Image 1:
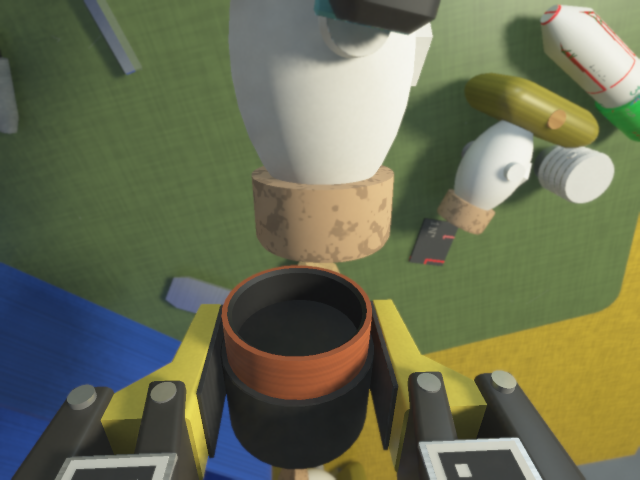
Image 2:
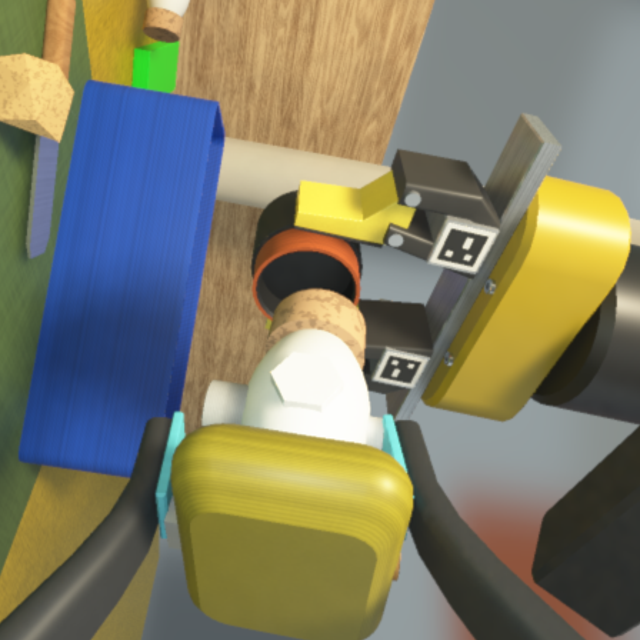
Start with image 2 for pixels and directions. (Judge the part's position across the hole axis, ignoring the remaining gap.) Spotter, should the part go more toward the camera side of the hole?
No
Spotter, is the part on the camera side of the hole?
Yes
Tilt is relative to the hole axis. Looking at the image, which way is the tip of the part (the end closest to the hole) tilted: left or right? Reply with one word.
right
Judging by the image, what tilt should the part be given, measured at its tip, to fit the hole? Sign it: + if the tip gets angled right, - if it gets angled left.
-6°
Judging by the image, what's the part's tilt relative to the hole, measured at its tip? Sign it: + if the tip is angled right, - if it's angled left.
6°
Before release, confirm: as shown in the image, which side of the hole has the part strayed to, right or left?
Right
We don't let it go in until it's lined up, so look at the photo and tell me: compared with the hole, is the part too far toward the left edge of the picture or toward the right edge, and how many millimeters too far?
Toward the right edge, 4.1 mm
